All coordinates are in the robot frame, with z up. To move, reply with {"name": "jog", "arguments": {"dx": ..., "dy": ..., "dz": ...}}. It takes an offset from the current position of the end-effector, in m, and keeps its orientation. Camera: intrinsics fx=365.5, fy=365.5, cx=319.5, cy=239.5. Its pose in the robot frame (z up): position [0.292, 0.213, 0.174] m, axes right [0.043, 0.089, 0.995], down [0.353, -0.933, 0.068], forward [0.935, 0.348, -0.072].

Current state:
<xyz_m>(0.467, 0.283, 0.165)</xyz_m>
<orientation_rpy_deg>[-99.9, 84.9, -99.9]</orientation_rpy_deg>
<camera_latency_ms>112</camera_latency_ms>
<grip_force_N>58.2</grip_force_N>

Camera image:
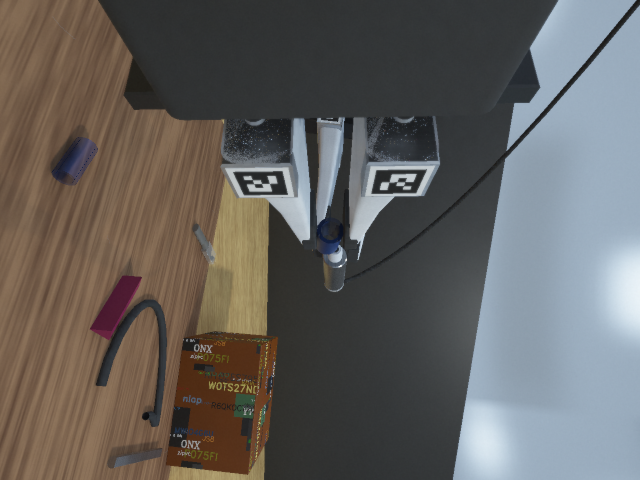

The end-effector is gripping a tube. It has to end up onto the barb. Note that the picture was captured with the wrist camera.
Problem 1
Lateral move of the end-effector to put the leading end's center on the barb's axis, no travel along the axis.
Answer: {"name": "jog", "arguments": {"dx": 0.000, "dy": 0.001, "dz": 0.005}}
